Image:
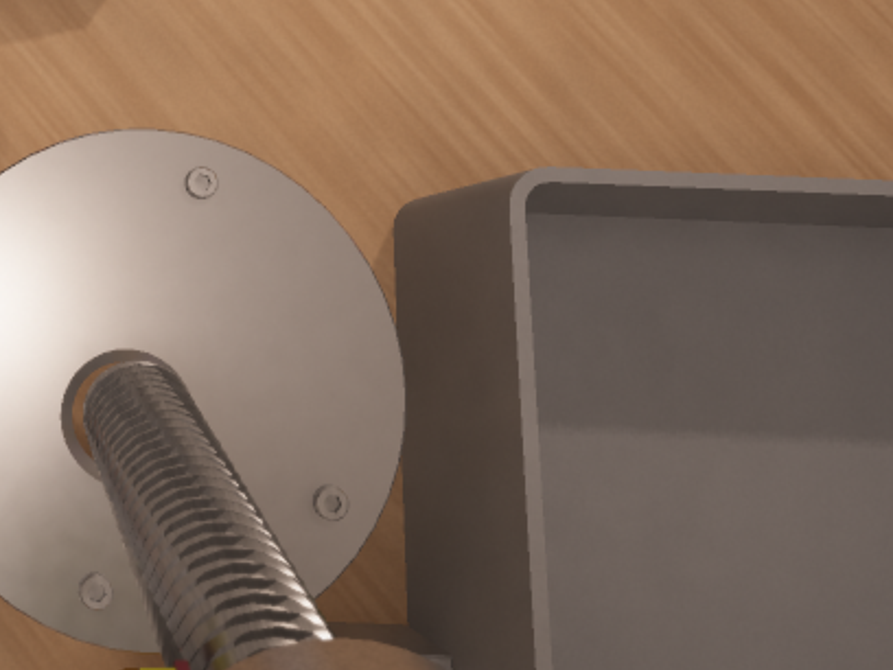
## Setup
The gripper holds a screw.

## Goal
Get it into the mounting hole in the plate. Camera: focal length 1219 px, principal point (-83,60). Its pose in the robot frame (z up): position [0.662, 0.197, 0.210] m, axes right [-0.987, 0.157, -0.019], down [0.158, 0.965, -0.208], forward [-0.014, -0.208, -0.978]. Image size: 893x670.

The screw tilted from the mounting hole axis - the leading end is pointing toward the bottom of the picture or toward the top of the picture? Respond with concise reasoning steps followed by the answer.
Leading end at (135,411)
50 mm back along its center line: (222,598)
If it were straight, that would be at (211,447)
The difference has a component of 154.8 px toward the bottom of the picture
At about 10.31 px/mm, that's 154.8 / 10.31 = 15.0 mm
Its back end leans asin(15.0 / 50) = 17° that way, so its leading end points toward the top of the picture
Answer: up
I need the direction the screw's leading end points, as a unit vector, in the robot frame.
[-0.03, -0.30, -0.95]
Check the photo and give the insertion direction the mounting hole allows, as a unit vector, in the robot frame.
[0.00, 0.00, -1.00]
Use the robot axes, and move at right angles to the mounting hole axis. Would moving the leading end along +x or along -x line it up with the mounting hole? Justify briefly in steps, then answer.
Move right ≈ 1.1 mm, along [-0.99, 0.16, 0.00]
Move toward the bottom of the picture ≈ 2.1 mm, along [0.16, 0.99, 0.00]
x: 1.1 × -0.99 + 2.1 × 0.16 = -0.8 mm
Answer: -x
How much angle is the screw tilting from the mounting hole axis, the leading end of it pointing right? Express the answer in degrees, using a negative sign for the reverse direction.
-1
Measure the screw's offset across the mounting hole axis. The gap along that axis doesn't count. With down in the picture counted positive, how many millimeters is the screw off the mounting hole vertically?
-2.1 mm
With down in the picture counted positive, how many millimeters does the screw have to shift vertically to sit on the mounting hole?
2.1 mm
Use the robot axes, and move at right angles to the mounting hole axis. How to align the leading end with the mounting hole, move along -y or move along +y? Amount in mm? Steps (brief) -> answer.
Move right ≈ 1.1 mm, along [-0.99, 0.16, 0.00]
Move toward the bottom of the picture ≈ 2.1 mm, along [0.16, 0.99, 0.00]
y: 1.1 × 0.16 + 2.1 × 0.99 = 2.3 mm
Answer: +y, 2.3 mm
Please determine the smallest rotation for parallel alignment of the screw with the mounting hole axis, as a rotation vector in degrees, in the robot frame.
[17, -2, 0]
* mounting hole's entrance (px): (127,418)
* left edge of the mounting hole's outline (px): (73,418)
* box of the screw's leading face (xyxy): [85, 362, 186, 459]
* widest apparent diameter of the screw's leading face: 101 px
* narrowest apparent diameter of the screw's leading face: 96 px
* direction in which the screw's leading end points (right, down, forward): [0.00, -0.10, 1.00]
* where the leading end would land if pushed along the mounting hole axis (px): (120,404)
